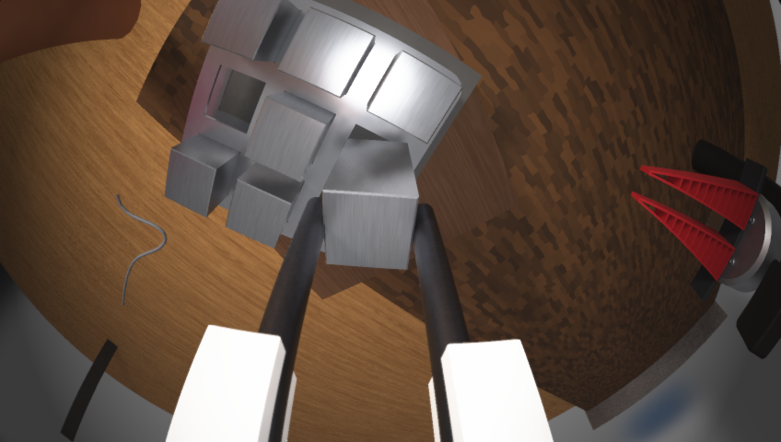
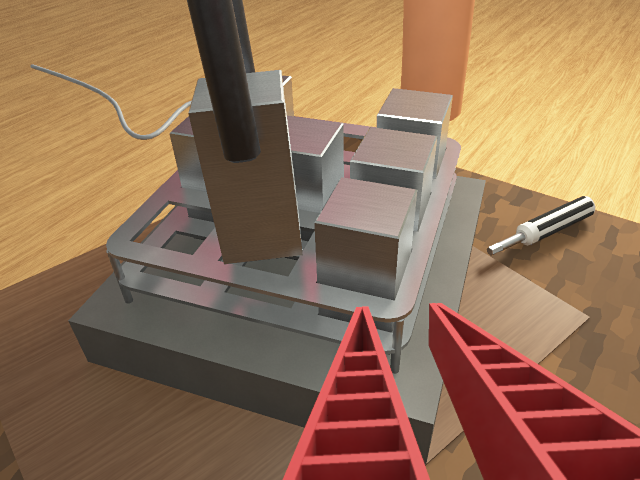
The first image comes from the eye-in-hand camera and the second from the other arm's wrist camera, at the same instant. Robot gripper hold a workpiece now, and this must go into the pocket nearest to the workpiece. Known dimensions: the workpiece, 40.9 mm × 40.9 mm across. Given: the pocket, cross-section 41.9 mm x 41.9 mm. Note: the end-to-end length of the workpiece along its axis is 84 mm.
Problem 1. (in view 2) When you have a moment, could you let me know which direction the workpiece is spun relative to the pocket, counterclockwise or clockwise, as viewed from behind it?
Counterclockwise
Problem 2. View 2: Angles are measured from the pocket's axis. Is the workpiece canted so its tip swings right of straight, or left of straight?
Right
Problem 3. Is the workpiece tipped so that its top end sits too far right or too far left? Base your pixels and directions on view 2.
left
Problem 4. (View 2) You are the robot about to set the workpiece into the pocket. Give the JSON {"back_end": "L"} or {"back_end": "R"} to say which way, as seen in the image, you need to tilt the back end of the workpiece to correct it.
{"back_end": "R"}
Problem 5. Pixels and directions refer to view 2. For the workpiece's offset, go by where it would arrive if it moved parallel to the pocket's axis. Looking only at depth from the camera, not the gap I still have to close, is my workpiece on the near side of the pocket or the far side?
It's on the near side.
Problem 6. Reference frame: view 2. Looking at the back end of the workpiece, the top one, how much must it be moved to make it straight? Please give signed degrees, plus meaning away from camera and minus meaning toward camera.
-4°
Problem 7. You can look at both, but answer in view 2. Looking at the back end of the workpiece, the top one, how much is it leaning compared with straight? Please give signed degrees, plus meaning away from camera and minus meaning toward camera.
+4°
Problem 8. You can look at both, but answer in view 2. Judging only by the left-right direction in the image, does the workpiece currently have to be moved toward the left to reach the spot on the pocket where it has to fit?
No
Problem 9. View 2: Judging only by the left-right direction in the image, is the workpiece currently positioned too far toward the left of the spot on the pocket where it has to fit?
Yes
